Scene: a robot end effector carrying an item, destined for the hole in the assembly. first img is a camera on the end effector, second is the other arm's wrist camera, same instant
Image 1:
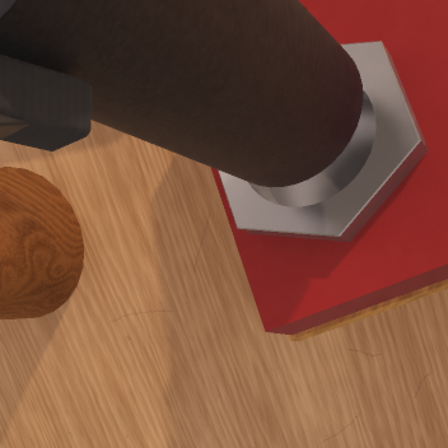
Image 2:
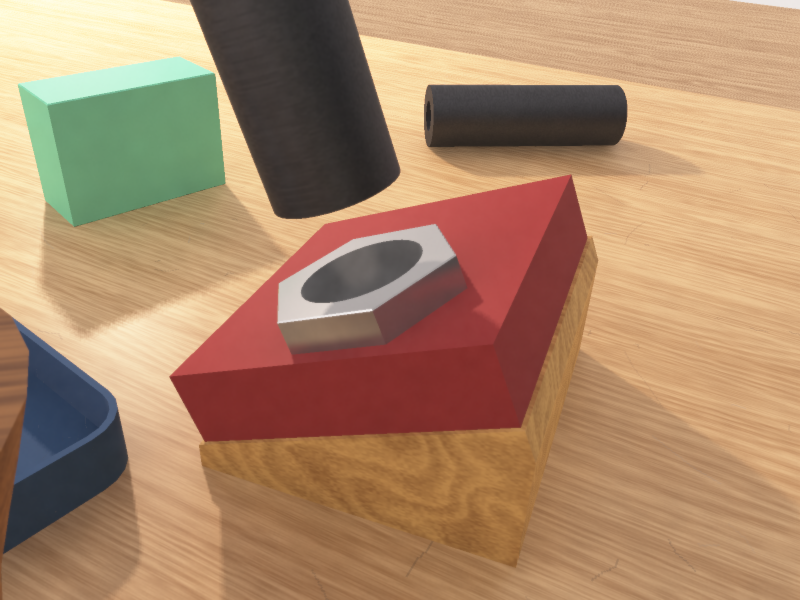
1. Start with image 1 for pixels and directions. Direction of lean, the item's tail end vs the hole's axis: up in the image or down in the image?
Down

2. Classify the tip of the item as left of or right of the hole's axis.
Right

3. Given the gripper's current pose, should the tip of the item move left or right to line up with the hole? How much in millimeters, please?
2.9 mm left

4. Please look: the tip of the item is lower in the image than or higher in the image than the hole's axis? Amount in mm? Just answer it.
0.3 mm higher

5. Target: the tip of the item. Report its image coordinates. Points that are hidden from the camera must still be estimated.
(284,112)

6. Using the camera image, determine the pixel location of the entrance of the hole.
(304,140)

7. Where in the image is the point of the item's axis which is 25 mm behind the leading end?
(249,89)

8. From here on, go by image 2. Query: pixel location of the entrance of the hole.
(361,269)

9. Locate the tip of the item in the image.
(336,189)

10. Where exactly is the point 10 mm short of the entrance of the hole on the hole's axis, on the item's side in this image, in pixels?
(349,240)

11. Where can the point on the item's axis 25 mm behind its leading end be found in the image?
(308,108)

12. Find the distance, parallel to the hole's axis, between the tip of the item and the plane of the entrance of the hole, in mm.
25.8 mm

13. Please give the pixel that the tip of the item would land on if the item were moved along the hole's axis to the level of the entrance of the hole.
(366,265)

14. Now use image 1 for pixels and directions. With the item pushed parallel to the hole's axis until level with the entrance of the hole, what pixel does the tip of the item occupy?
(314,137)

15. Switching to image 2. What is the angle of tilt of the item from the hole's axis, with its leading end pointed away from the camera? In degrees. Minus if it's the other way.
3

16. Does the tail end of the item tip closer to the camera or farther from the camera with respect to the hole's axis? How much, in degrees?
3° closer
